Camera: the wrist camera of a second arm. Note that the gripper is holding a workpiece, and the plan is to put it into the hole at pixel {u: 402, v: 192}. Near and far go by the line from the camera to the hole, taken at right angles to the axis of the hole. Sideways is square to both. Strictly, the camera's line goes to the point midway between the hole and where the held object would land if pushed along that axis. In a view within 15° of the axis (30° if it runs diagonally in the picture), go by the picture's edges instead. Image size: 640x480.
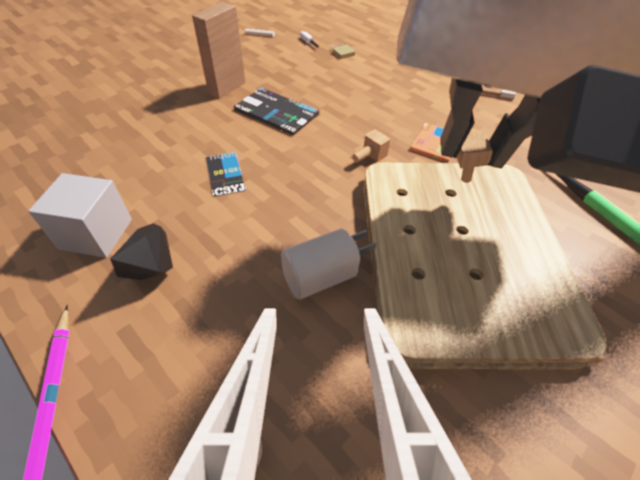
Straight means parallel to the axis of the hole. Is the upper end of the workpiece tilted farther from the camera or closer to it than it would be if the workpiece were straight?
closer
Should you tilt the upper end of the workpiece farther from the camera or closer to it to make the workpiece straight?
farther
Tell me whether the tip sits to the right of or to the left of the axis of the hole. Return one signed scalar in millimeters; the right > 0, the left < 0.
43.7
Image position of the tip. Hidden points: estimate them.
(466, 180)
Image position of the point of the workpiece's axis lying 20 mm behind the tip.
(470, 160)
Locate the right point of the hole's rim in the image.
(408, 194)
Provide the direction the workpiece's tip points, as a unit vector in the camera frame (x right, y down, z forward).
[0.14, 0.60, 0.79]
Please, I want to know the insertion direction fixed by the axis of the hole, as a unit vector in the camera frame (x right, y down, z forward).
[-0.02, 0.63, 0.77]
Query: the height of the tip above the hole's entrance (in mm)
20.6
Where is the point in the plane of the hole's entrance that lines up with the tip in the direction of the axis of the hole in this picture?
(458, 199)
